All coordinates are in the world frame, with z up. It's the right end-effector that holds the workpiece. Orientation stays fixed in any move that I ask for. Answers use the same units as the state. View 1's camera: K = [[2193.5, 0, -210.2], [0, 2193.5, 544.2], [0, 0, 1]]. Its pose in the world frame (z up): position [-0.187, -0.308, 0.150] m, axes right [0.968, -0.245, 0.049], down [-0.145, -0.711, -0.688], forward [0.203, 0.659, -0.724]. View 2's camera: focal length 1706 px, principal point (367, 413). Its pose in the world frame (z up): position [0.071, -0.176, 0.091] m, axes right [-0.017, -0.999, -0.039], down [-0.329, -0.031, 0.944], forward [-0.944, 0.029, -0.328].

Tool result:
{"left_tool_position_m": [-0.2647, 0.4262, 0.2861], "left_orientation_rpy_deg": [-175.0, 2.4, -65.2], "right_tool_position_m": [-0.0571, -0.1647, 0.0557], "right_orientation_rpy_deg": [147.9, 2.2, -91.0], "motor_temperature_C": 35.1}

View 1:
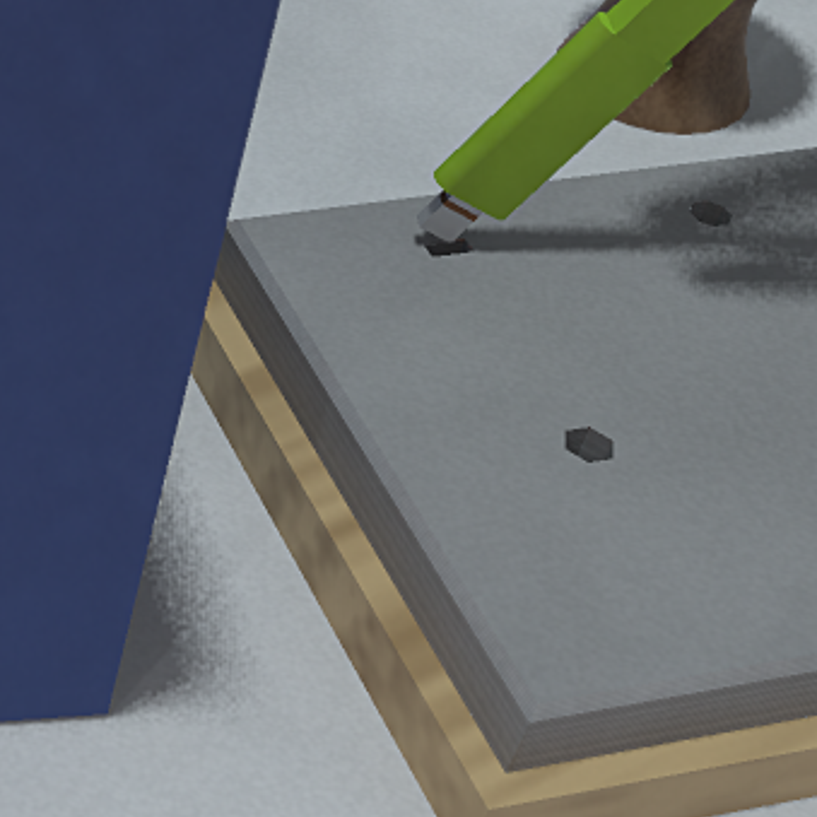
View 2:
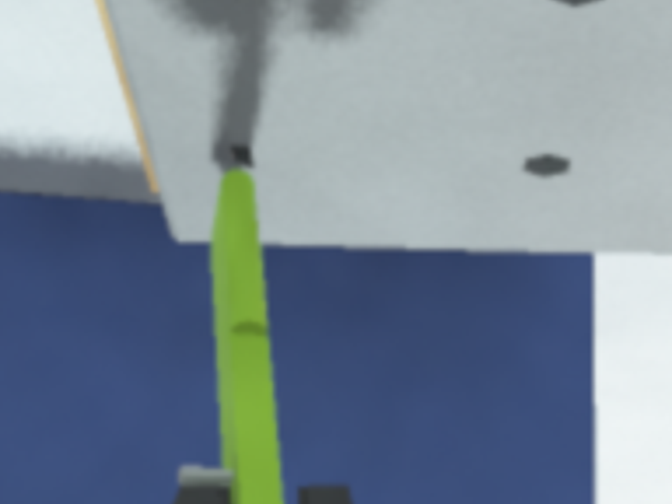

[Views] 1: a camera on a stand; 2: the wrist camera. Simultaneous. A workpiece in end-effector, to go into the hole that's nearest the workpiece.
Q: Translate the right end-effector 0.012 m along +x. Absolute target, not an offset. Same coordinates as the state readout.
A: [-0.0451, -0.1647, 0.0557]
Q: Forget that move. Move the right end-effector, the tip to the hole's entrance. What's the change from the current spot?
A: [0.0016, -0.0012, -0.0015]
